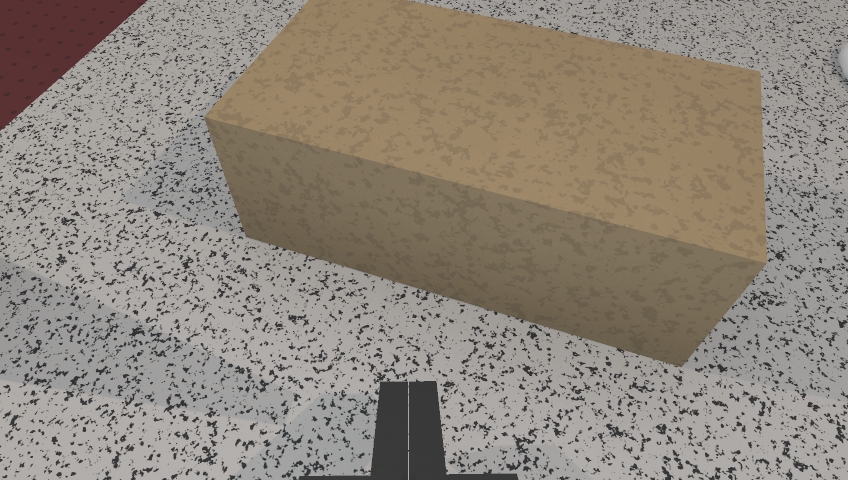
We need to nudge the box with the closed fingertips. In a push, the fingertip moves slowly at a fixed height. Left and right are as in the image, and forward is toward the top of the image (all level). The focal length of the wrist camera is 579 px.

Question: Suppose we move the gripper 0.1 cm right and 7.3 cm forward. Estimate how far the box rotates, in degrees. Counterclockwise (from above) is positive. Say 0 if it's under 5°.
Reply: -18

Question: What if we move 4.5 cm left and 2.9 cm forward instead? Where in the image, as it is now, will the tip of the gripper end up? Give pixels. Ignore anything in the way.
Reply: (243, 297)

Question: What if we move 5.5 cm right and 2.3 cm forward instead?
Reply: (617, 322)

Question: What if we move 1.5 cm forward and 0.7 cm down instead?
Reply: (409, 357)
